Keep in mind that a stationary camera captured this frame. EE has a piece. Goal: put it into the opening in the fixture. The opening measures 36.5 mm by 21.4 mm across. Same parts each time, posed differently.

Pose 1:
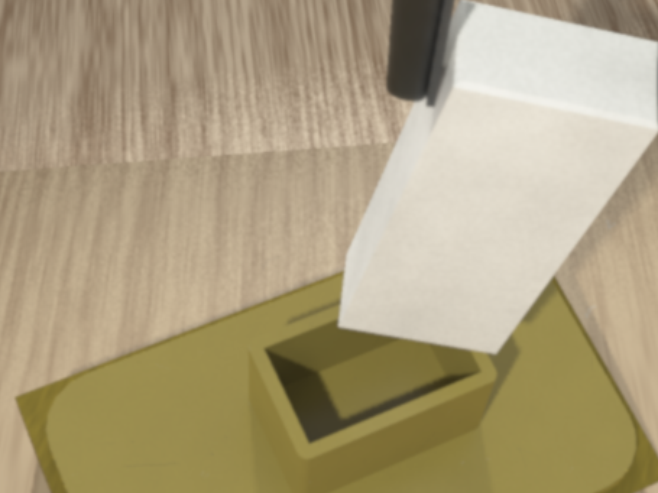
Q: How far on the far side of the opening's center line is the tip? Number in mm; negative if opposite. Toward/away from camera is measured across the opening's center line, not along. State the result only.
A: 6.9
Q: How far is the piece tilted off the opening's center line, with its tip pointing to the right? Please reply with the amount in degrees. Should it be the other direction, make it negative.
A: -8

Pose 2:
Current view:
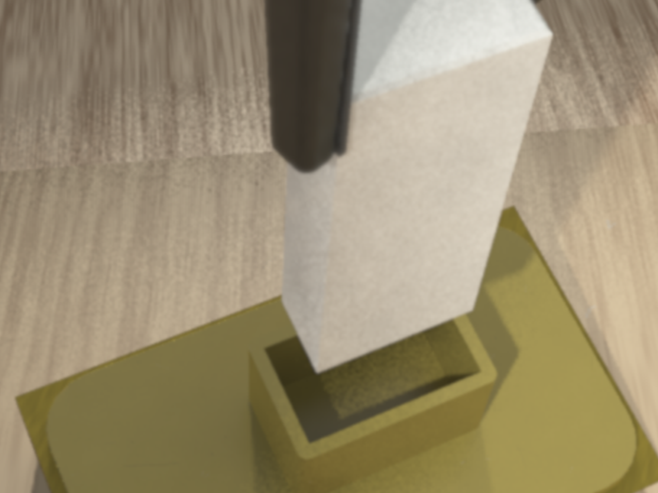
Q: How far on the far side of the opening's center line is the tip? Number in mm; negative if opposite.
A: -2.2
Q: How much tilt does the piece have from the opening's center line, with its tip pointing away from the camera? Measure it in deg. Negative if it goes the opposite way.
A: 0
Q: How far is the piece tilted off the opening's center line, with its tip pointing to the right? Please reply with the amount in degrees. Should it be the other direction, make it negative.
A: 0

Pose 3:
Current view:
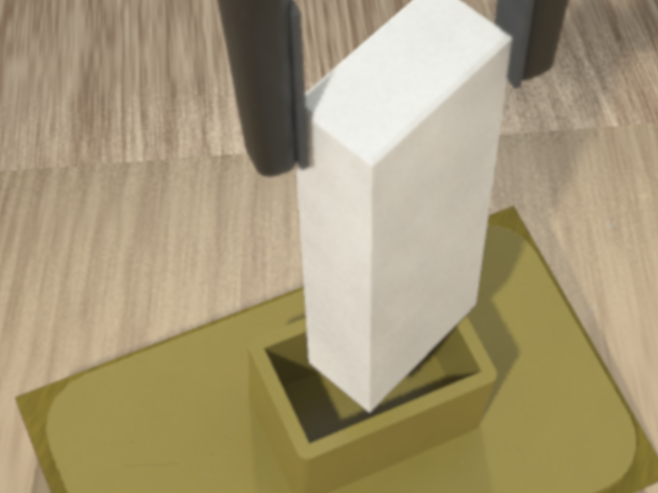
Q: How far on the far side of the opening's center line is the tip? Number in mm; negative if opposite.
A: 1.8
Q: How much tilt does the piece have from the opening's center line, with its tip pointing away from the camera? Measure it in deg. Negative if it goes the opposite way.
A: -1
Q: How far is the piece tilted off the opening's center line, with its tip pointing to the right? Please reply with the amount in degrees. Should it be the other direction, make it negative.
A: 4

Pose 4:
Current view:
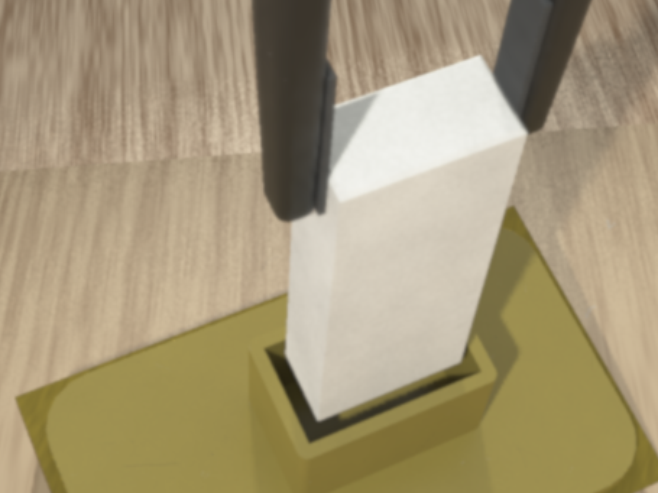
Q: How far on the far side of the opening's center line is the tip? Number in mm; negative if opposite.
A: 0.0
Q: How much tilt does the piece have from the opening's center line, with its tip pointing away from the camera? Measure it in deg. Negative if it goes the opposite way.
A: 0
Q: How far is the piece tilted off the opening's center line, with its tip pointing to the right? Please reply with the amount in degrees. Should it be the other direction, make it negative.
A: 0

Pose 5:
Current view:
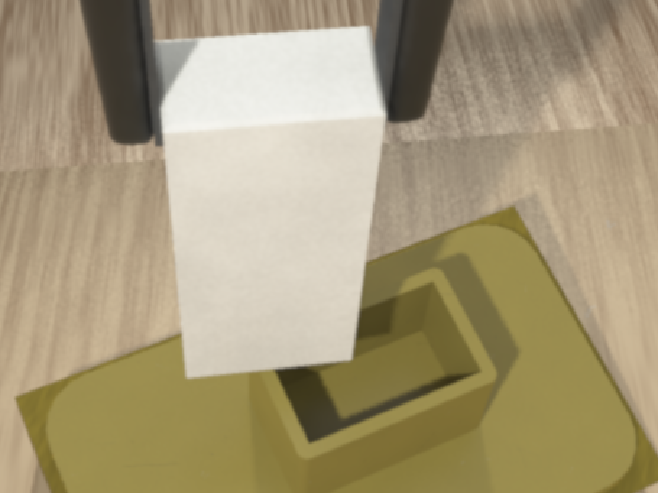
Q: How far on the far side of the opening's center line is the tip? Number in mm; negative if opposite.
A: -1.5
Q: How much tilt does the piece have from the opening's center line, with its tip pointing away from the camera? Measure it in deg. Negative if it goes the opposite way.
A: 0
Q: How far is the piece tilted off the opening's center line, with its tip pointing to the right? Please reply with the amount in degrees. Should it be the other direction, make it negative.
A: 0

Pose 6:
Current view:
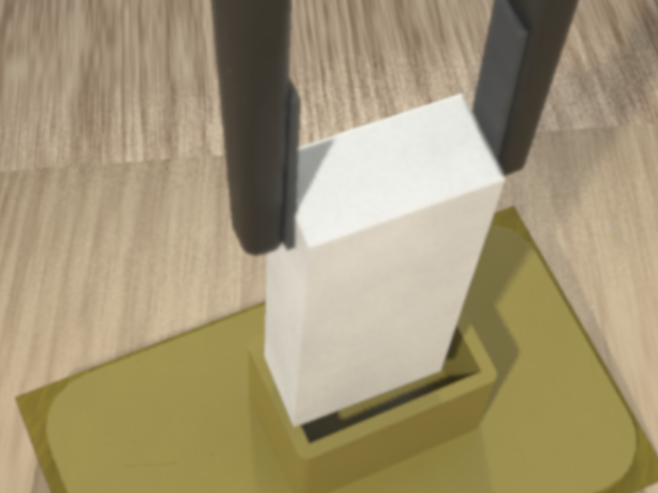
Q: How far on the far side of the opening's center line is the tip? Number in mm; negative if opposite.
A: -2.1
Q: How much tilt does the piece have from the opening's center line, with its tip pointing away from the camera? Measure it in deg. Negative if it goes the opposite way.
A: 4
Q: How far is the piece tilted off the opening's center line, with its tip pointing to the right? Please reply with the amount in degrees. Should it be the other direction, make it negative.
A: -1

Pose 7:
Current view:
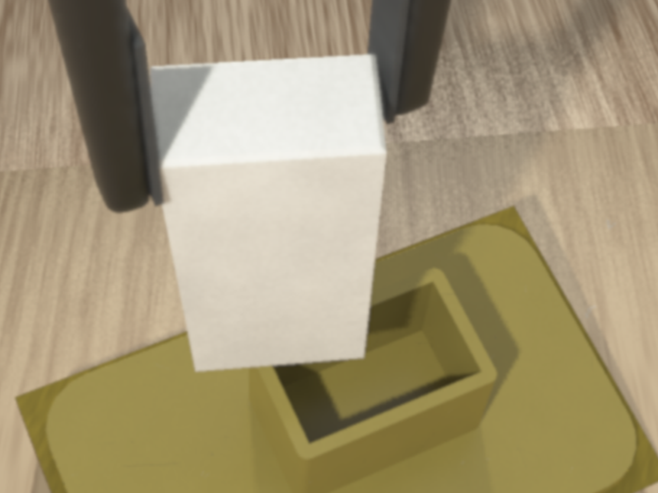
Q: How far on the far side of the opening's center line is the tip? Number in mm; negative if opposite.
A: -2.2
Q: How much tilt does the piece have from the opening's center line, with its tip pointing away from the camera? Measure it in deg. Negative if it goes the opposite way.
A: 5
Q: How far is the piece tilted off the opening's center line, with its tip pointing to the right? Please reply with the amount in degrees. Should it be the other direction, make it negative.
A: 1

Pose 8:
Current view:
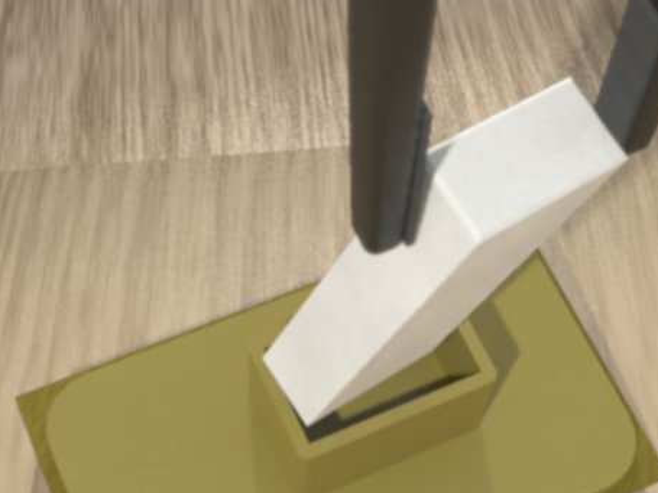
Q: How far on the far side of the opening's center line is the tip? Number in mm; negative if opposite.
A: -2.7
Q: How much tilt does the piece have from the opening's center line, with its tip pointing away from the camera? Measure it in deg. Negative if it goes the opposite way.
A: 1
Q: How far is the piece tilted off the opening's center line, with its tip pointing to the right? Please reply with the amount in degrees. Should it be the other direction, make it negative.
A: -15
